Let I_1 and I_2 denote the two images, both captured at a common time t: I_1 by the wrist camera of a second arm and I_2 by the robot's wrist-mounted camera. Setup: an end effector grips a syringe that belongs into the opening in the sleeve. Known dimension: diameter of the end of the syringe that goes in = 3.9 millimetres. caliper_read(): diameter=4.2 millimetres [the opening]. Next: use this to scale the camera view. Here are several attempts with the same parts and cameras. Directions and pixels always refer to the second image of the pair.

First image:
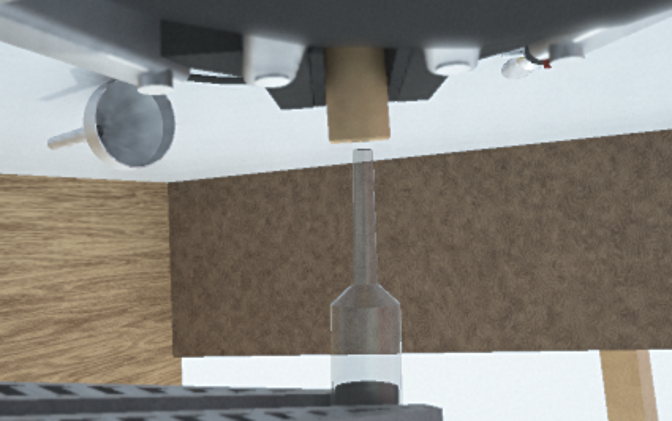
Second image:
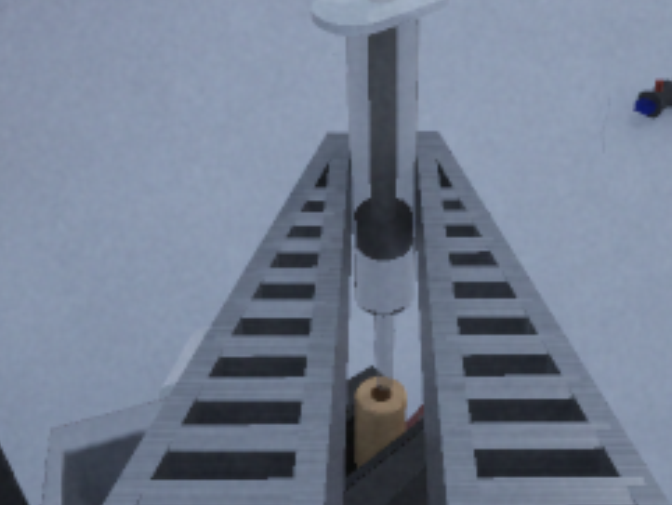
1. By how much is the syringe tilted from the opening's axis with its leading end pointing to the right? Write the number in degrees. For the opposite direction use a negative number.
+1
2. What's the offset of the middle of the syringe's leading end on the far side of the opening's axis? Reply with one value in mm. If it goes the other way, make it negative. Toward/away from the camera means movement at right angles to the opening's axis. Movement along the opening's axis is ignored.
+1.0
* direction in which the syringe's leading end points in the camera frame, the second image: [0.01, 0.84, 0.54]

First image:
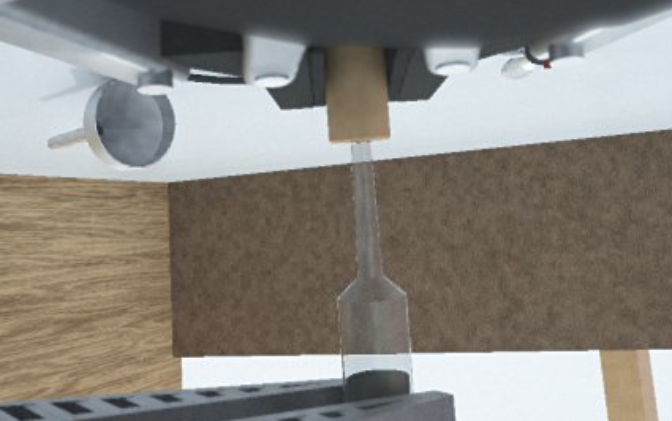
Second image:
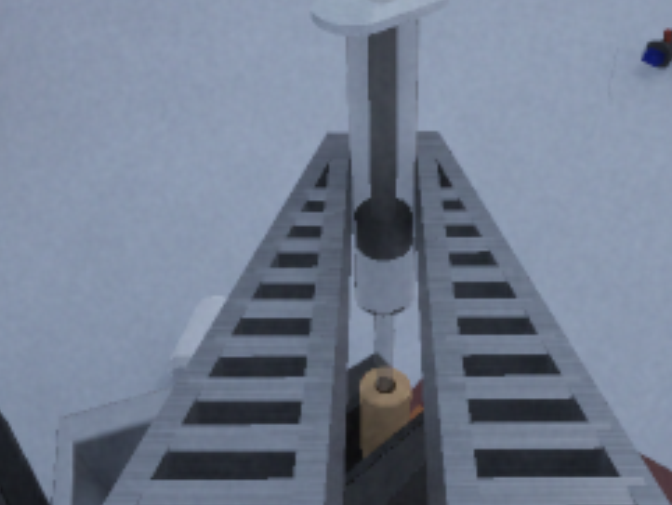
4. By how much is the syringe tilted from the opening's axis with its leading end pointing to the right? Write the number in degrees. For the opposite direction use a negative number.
0
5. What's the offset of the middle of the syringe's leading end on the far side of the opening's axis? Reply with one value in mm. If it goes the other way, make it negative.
0.0
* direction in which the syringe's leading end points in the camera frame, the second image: [0.01, 0.84, 0.54]
